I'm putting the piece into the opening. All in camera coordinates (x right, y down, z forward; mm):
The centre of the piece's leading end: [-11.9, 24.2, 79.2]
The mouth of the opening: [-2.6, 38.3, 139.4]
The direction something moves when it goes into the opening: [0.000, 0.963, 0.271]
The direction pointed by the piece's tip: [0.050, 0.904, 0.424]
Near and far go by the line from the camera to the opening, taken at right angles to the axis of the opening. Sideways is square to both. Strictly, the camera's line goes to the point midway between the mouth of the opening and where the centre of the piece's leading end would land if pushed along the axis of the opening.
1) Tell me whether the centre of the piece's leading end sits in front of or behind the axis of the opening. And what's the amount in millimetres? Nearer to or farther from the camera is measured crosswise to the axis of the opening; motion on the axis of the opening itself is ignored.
53.2 mm in front
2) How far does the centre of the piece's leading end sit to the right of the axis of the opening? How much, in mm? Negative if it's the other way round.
-13.3
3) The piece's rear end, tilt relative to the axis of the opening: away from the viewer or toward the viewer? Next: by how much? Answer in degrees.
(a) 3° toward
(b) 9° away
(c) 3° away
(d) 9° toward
d
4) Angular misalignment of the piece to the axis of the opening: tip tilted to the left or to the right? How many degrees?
4° right
